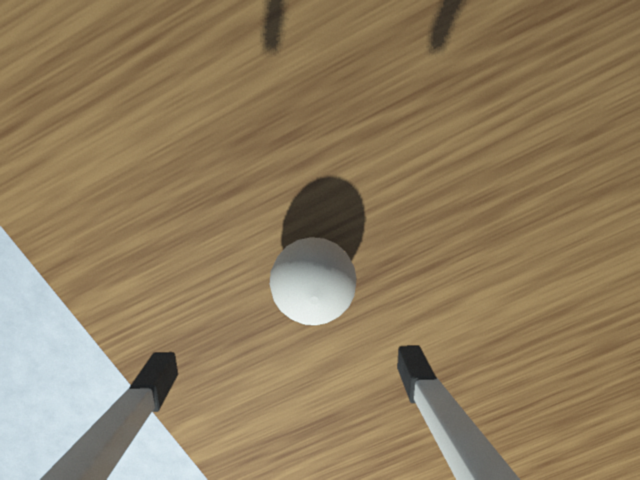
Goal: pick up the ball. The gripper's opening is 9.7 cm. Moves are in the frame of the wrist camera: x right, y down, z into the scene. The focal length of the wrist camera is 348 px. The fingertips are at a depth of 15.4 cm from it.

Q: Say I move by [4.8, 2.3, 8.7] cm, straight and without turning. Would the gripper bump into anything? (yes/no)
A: no

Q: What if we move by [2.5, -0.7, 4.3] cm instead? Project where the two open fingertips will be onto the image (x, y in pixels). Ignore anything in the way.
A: [252, 323] and [423, 319]

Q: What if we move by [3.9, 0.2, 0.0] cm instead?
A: [266, 368] and [484, 361]

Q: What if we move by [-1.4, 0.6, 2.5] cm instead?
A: [170, 357] and [359, 352]

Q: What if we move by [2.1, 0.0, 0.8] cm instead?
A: [229, 357] and [437, 351]

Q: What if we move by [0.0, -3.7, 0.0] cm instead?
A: [177, 278] and [397, 273]

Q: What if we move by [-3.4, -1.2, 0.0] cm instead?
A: [99, 336] and [321, 331]

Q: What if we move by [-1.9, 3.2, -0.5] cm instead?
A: [127, 444] and [355, 435]

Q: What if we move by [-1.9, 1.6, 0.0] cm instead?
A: [133, 399] and [354, 392]
